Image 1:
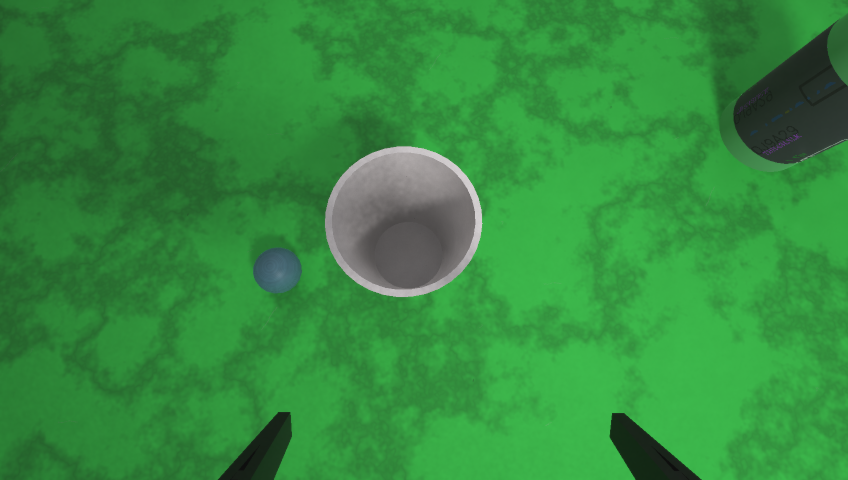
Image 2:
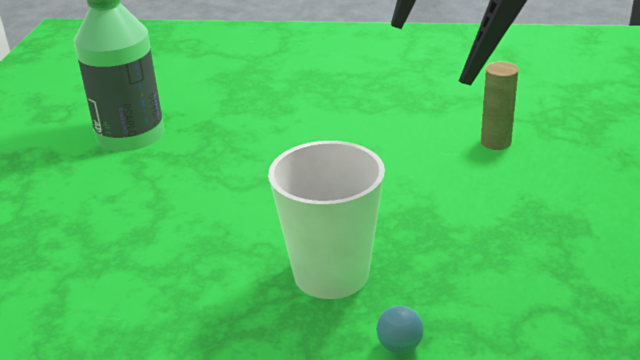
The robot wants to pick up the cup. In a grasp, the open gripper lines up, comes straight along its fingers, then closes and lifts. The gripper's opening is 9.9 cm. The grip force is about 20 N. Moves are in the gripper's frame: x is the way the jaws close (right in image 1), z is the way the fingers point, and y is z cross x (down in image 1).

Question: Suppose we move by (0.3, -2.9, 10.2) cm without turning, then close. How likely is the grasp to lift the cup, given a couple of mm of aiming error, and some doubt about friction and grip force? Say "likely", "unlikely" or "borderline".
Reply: unlikely
